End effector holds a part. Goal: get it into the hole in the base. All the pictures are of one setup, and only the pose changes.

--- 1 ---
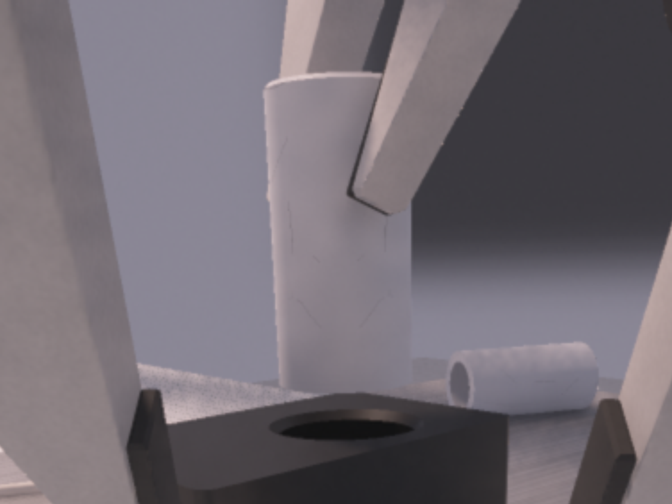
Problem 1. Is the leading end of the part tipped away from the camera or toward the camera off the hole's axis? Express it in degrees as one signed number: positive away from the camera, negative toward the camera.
0

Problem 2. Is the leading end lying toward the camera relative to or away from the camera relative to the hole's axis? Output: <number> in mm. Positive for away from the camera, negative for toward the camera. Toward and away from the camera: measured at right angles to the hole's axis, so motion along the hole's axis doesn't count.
0.0

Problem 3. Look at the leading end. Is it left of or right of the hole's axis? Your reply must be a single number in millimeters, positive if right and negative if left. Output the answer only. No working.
0.2

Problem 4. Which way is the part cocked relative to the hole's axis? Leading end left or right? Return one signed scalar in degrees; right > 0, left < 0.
0

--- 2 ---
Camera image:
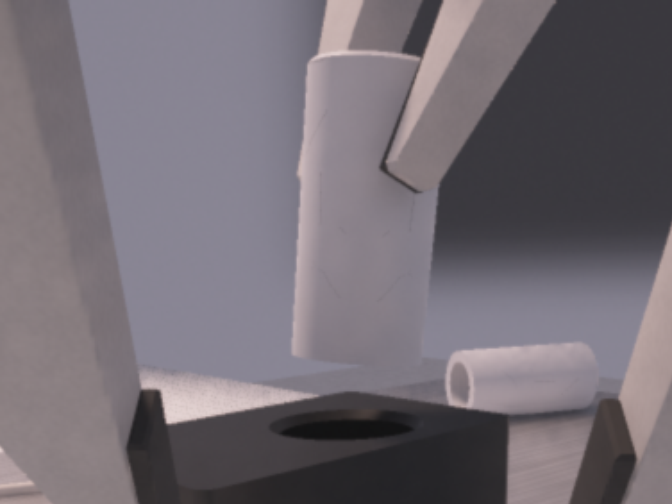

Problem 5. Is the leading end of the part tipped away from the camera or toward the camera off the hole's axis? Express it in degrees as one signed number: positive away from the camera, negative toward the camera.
-2

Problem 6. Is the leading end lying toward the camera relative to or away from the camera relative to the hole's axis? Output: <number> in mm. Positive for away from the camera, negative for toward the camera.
5.5

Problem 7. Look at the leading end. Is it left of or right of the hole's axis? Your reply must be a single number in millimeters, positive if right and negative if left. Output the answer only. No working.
2.7

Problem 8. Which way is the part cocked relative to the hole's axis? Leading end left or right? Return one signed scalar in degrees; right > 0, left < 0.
-6

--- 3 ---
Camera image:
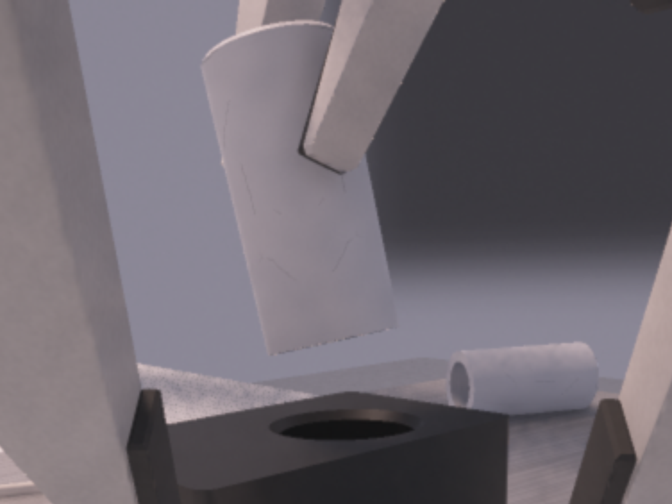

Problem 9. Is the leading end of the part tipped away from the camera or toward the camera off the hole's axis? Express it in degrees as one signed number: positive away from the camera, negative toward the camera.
-7

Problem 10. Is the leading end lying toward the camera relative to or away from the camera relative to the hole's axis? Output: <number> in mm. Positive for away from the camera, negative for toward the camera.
-0.6

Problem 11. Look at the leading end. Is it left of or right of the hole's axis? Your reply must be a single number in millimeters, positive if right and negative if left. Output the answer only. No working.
-2.1

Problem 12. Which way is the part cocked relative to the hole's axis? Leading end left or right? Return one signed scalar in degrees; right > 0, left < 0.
10

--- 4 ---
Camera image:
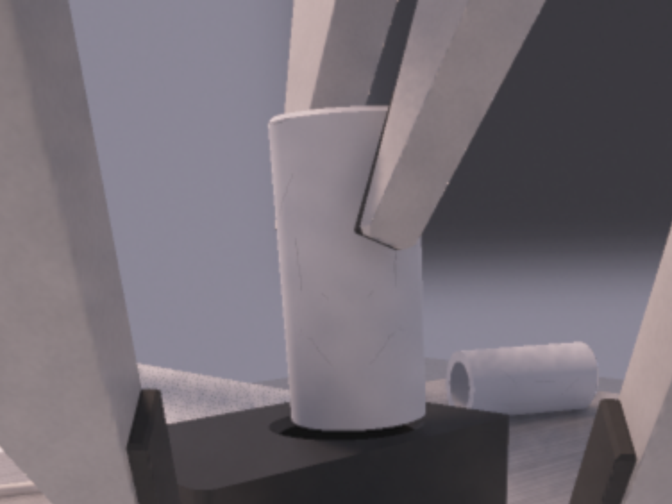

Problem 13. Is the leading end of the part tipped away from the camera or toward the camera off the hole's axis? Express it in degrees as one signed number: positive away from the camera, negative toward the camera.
1

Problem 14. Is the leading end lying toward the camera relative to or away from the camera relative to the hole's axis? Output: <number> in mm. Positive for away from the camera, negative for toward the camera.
-4.9

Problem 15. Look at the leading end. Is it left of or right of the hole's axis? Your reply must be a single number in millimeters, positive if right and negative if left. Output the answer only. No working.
2.7

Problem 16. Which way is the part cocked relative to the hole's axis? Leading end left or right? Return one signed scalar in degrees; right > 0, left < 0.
2

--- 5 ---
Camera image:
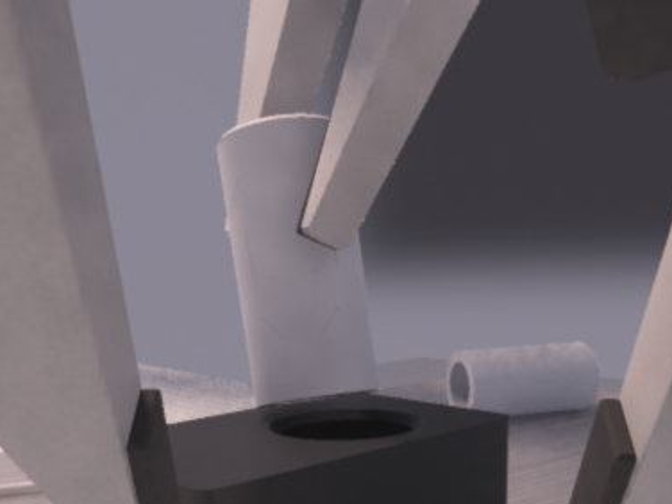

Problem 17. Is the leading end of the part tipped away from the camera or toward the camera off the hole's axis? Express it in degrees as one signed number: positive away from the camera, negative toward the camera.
-12

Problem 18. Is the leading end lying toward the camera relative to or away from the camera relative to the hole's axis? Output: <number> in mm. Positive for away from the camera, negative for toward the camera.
11.2

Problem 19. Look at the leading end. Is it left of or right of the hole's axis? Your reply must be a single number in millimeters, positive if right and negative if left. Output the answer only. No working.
-6.1

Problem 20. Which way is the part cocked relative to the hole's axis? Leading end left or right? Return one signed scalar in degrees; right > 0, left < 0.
6

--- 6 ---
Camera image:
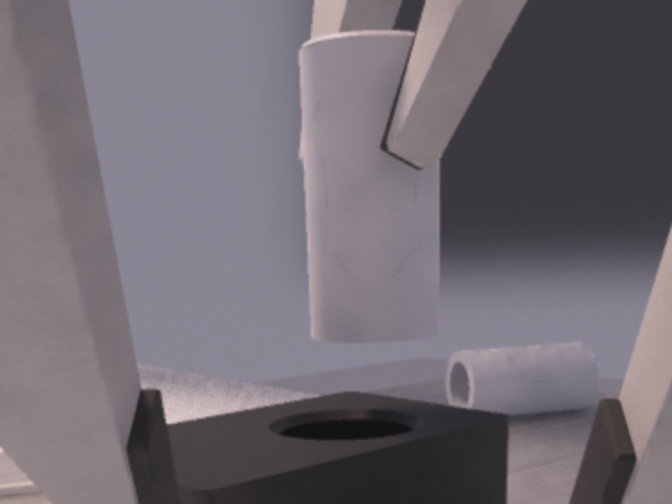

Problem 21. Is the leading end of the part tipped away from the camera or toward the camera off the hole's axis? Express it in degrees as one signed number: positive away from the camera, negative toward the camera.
0

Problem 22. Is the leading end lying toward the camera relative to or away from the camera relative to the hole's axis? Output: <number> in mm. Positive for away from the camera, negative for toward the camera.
10.8

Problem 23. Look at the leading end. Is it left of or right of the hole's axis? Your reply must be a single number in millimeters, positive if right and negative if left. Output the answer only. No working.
6.9

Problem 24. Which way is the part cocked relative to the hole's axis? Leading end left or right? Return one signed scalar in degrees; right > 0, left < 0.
0

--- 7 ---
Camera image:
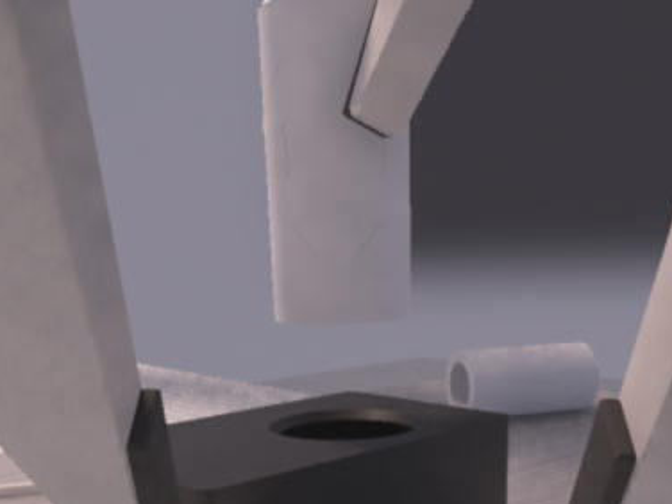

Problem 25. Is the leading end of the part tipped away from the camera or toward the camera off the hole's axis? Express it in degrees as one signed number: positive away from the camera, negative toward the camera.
0

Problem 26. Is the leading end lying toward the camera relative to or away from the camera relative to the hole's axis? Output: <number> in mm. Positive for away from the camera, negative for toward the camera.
0.0

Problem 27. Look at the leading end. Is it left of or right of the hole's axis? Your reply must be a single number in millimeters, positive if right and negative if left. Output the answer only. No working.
0.0

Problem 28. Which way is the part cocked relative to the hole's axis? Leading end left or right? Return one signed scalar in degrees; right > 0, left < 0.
0
